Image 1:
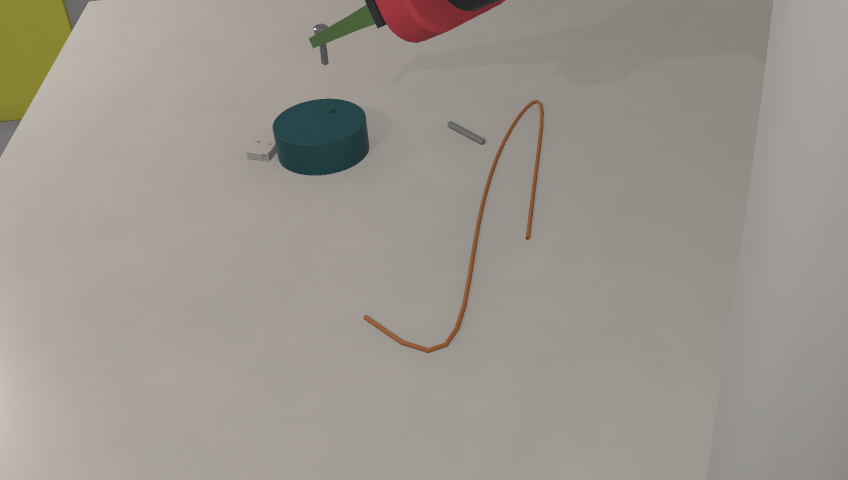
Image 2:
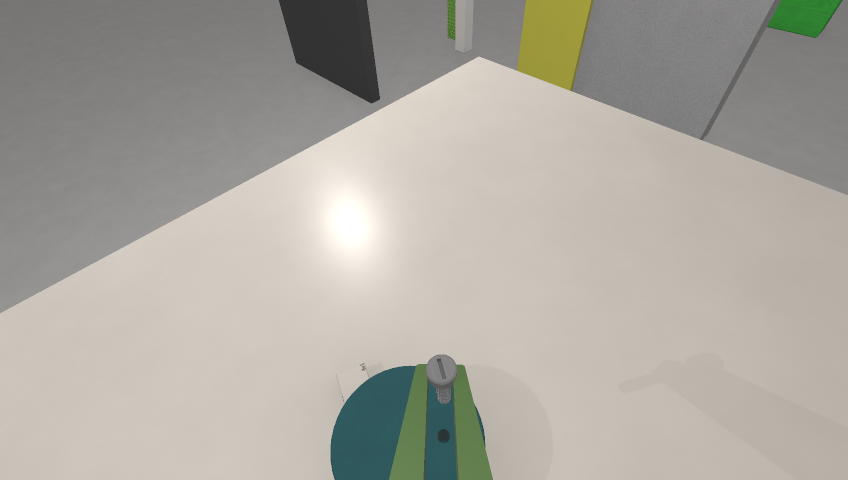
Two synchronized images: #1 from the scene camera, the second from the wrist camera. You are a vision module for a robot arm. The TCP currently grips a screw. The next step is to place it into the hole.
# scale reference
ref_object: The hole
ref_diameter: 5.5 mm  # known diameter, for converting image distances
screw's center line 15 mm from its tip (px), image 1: (322, 43)
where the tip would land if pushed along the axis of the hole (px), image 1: (331, 109)
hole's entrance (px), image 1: (333, 111)
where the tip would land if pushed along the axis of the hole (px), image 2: (444, 428)
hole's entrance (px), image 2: (443, 436)

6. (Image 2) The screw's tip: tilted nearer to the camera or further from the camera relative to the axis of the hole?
further

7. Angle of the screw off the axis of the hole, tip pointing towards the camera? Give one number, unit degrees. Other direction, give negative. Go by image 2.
-3.8
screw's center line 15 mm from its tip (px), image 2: (442, 382)
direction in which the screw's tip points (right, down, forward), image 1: [0.04, 0.77, 0.64]
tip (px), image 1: (325, 63)

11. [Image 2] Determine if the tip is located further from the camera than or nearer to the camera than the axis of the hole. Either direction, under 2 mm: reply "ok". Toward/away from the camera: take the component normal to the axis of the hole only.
further

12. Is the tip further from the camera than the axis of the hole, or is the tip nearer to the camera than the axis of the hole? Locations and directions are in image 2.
further

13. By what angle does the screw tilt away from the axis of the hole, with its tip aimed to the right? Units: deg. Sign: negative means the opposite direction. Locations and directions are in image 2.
1.4
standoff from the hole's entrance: 35.5 mm
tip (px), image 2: (444, 396)
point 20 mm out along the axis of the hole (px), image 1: (330, 85)
